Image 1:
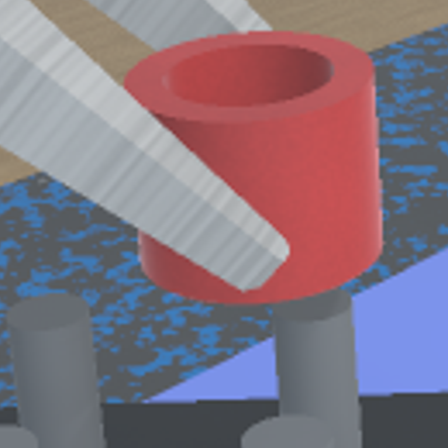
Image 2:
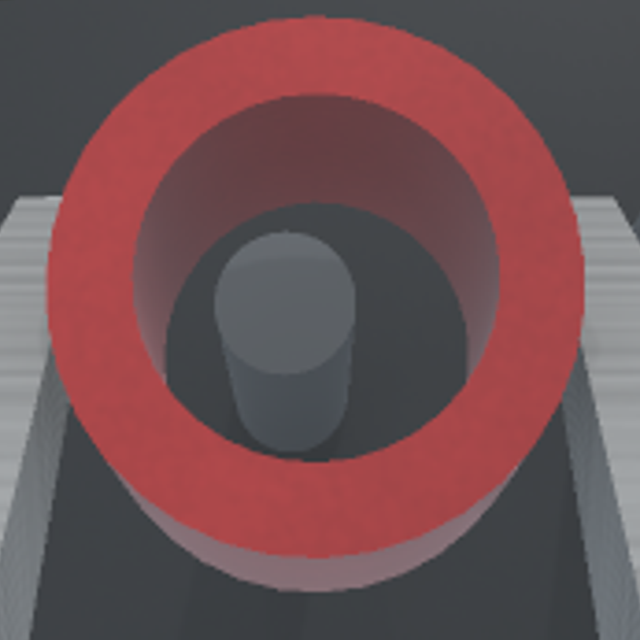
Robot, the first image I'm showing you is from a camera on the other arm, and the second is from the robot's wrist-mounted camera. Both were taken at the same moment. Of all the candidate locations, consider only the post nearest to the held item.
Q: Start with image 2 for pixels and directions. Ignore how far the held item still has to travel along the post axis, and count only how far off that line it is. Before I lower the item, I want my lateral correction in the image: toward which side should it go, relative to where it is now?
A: The left.
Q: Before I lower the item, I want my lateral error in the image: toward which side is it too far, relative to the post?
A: The right.
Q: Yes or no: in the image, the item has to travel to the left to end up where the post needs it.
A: Yes
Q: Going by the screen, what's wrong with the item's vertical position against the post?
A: It's low
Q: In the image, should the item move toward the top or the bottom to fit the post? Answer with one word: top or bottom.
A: top
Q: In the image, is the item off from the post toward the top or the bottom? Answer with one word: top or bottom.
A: bottom
